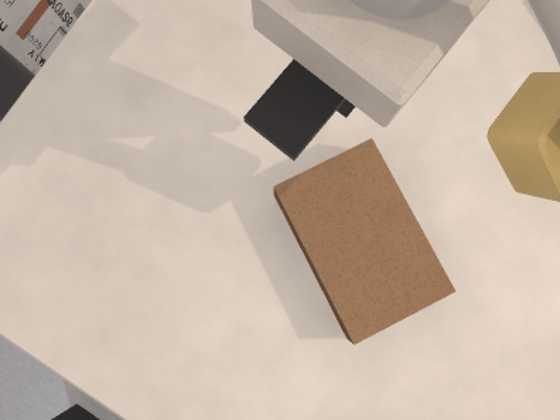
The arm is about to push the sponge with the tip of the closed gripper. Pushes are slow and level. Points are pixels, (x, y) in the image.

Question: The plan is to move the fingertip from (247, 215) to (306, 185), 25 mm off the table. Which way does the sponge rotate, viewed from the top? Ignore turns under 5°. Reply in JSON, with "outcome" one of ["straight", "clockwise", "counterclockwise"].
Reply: {"outcome": "clockwise"}
